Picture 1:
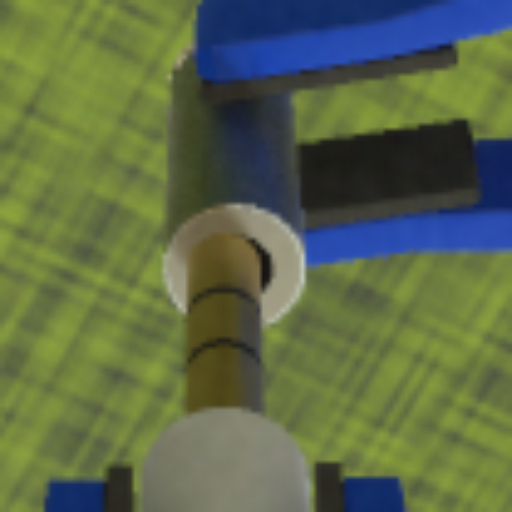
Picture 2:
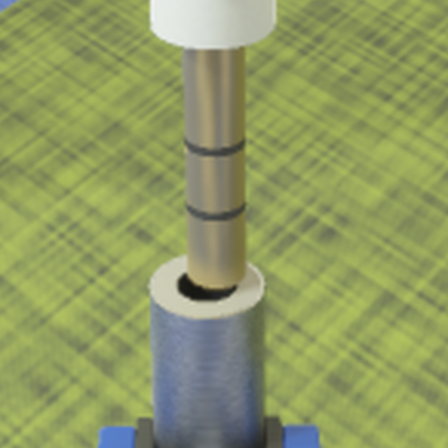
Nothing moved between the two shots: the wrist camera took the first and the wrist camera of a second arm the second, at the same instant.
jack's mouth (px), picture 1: [234, 269]
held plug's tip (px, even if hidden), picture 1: [223, 260]
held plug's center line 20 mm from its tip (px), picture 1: [224, 400]
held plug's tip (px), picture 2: [217, 279]
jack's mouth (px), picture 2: [206, 284]
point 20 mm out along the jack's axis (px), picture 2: [204, 117]
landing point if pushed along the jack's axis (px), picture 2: [217, 280]
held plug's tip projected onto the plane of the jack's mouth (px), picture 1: [223, 259]
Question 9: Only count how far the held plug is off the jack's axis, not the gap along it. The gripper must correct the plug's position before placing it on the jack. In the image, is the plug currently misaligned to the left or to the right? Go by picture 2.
To the right
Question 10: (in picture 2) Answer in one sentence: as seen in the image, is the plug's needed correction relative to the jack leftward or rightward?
Its needed correction is leftward.
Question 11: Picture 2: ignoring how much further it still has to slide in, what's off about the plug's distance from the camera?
it's too far
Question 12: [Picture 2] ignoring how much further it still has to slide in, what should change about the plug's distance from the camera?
make it closer
